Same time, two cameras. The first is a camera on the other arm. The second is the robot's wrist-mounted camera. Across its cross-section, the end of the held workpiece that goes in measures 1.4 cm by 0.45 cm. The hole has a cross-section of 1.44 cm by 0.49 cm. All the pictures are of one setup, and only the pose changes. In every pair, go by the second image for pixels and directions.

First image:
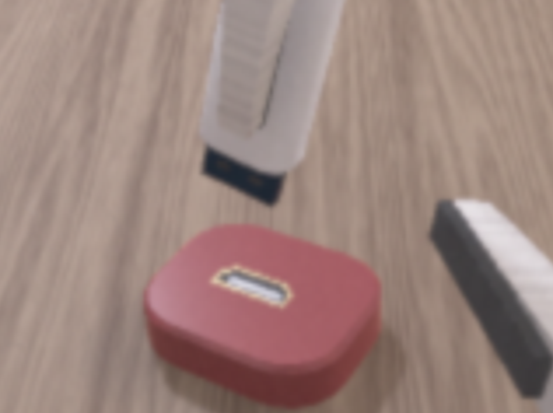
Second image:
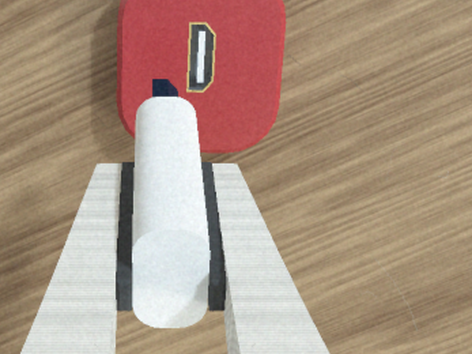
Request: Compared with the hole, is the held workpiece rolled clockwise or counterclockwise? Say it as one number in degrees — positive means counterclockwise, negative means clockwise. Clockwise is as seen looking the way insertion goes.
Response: 1

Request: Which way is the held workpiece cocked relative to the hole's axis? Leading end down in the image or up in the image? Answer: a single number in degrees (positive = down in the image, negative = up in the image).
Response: -13

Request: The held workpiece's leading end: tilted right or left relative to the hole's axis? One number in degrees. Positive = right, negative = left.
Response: 0
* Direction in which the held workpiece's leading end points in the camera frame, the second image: [0.00, -0.53, 0.85]

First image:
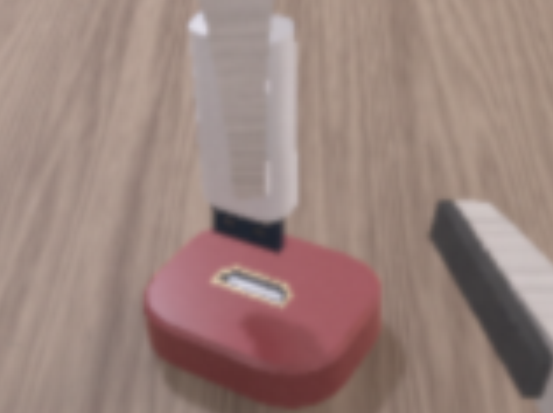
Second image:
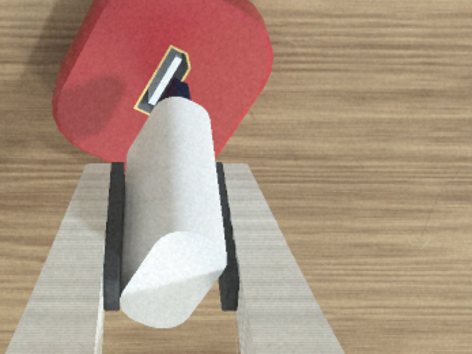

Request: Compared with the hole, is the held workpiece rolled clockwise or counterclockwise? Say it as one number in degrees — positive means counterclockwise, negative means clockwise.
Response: 0

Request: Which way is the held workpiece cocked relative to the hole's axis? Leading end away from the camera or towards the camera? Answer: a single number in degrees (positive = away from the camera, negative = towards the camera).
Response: 0

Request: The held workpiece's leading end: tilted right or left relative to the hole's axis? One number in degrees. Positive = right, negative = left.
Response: 0
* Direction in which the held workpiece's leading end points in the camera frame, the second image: [0.00, -0.54, 0.84]
